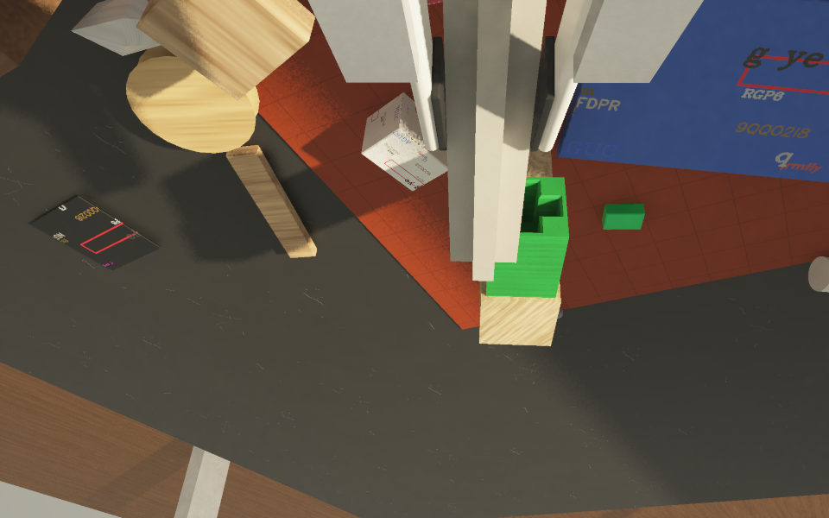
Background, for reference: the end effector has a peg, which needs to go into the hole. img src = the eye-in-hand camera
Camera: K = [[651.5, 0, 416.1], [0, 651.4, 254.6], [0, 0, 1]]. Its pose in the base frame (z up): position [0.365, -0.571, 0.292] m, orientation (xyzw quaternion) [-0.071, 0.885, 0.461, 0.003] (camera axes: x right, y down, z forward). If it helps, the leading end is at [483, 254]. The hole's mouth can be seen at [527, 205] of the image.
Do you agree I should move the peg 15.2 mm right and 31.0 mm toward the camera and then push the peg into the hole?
Not yet. That move goes the wrong way. Shift the peg 15.2 mm right and 31.0 mm away from the camera. Then guide it straight in.

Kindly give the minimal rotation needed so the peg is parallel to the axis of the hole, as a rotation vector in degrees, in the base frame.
[0, 0, 0]

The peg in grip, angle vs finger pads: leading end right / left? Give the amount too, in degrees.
0°

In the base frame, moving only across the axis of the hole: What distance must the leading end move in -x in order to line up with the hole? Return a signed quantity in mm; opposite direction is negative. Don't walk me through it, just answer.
17.2

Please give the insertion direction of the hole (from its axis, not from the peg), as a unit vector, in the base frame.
[-0.18, 0.98, 0.00]

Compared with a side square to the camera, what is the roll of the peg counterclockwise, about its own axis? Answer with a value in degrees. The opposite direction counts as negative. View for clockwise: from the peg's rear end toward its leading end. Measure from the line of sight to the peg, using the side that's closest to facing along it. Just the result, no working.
1

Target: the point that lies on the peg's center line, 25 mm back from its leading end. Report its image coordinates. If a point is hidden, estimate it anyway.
[485, 211]

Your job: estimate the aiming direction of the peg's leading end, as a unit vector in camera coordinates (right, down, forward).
[0.06, 0.58, 0.81]

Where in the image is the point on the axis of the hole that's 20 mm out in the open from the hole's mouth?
[532, 171]

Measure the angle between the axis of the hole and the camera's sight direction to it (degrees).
40

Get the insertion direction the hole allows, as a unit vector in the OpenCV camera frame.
[0.06, 0.58, 0.81]

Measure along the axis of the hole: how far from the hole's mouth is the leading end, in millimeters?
7.3 mm

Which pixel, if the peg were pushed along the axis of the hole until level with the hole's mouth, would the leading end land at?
[482, 265]

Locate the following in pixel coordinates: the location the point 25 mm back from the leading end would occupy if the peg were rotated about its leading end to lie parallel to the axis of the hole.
[485, 211]
